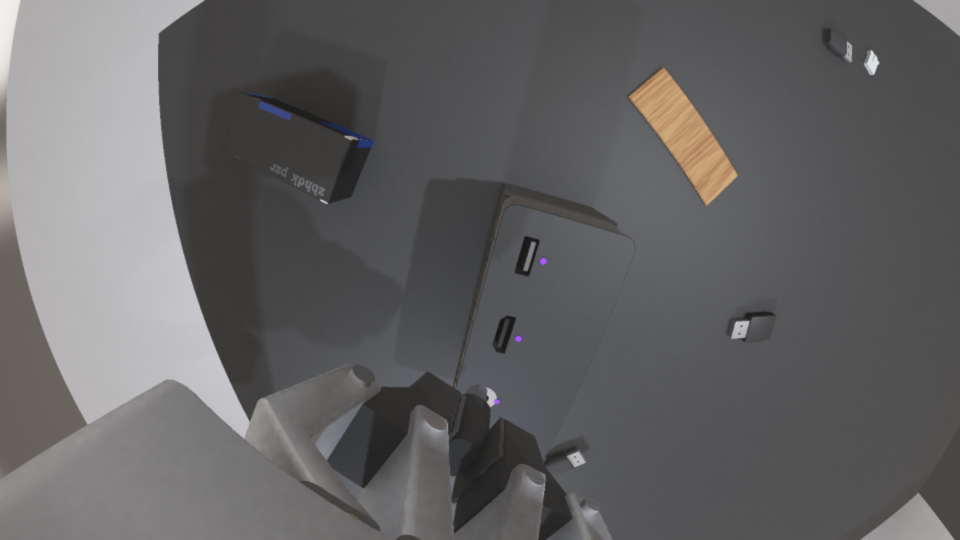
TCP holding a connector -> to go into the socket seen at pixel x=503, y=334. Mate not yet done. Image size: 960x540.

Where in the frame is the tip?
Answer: [467, 401]
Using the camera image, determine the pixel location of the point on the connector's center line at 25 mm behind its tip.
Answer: [456, 454]
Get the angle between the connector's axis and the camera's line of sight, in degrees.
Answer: 30.7°
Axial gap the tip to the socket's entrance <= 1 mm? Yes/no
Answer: no
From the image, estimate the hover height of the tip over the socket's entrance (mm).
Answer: 26.2 mm
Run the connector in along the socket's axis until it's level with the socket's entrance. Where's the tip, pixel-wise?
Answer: [475, 355]
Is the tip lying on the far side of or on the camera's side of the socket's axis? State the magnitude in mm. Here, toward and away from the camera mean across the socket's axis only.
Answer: far side, 9.4 mm
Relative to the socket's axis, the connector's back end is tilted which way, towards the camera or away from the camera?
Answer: towards
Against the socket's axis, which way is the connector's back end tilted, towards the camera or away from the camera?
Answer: towards
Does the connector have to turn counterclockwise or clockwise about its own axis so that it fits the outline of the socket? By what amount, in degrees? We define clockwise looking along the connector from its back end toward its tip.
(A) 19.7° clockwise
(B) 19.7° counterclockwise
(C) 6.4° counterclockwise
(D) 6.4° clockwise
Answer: B
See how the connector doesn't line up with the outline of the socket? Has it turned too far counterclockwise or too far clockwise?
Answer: clockwise
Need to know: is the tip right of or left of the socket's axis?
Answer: left
